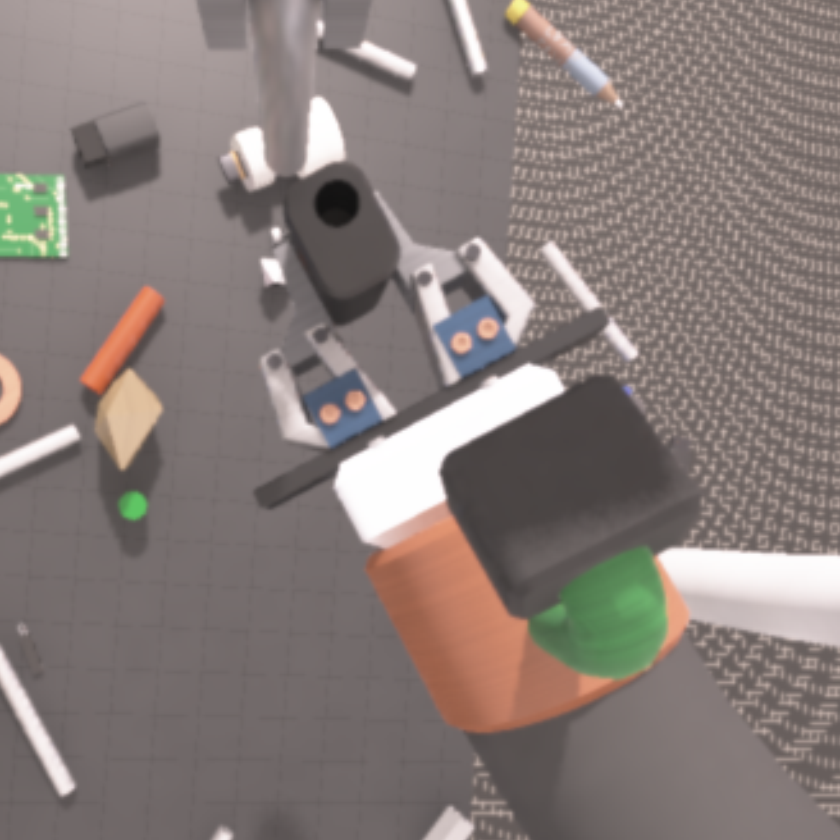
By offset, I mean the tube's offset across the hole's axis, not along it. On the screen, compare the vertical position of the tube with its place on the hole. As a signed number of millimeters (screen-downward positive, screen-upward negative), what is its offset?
-9 mm
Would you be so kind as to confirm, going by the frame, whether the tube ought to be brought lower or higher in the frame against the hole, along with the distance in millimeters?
Lower, 9 mm
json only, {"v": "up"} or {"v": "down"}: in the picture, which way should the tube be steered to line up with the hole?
{"v": "down"}
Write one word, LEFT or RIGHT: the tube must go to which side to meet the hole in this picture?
RIGHT
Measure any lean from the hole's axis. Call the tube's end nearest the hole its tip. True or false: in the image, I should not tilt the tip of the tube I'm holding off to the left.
True
